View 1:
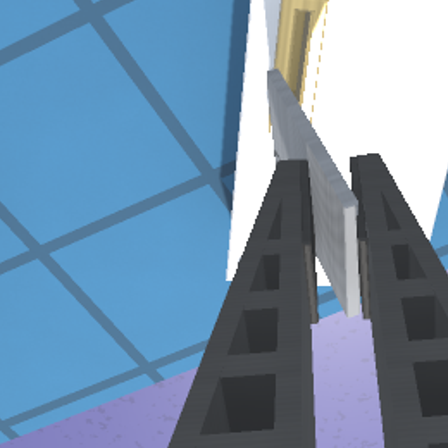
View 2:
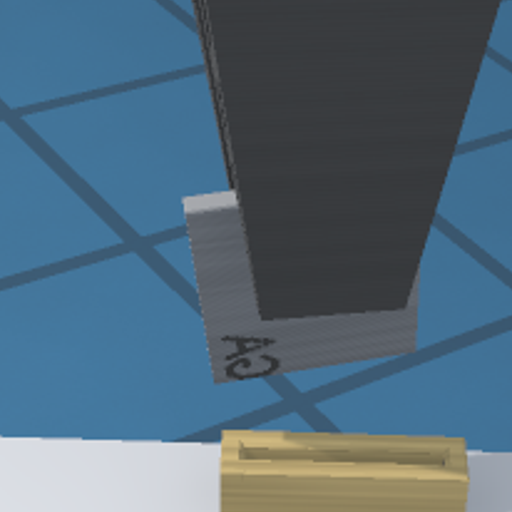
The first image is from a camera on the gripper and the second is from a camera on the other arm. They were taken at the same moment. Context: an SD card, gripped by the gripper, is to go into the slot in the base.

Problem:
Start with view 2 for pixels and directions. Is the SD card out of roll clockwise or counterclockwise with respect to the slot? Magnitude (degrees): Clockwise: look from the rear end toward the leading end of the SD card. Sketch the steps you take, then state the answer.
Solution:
Across its leading end, its midline runs from (213, 377) to (413, 345)
Matched to the slot, that would run from (211, 361) to (416, 361)
So it's rolled about 11° counterclockwise
Answer: Counterclockwise, 11°

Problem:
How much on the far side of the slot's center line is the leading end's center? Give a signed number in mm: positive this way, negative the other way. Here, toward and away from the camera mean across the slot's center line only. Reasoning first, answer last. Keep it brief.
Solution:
View 2: leading end at (314, 361), slot at (345, 452)
View 1: leading end at (276, 124), slot at (296, 71)
Let g be the gap along the axis, d the offset away from view 2's camera, and s the offset to the right in view 2
s ≈ -4.2 mm
In view 2 it looks 10.5 mm out along the axis: 0.76 g + 0.65 d + 0.01 s = 10.5
In view 1 it looks -3.7 mm across the axis (right is positive): -0.99 d + 0.16 s = -3.7
Solving: g = 11.3 mm, d = 3.1 mm
Answer: +3.1

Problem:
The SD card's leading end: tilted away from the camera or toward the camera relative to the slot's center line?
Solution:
Away

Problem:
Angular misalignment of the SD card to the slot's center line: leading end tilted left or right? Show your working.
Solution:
Leading end at (314, 361)
10 mm back along its center line: (311, 313)
If it were straight, that would be at (316, 290)
The difference has a component of 3.9 px left
At about 8.91 px/mm, that's 3.9 / 8.91 = 0.4 mm
Its rear end leans asin(0.4 / 10) = 2° that way, so its leading end points right
Answer: Right

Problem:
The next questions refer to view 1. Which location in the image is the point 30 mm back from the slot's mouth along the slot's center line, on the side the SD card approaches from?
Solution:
(299, 176)

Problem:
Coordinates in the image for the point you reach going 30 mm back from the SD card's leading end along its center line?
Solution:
(347, 254)

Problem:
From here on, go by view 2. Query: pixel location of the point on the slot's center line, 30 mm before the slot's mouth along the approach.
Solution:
(356, 241)

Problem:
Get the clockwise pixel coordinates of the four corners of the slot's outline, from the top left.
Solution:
(245, 443), (444, 449), (445, 462), (244, 456)

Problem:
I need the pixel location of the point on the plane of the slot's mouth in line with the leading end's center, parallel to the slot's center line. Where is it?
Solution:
(312, 434)

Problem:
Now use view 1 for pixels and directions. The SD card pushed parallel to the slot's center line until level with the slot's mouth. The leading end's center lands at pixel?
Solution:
(277, 89)

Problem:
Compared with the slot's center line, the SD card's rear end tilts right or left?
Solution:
Right

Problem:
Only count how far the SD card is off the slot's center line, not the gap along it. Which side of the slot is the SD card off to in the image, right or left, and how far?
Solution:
Left, 3.6 mm

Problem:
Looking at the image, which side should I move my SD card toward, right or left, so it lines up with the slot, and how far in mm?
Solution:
Right, 3.6 mm
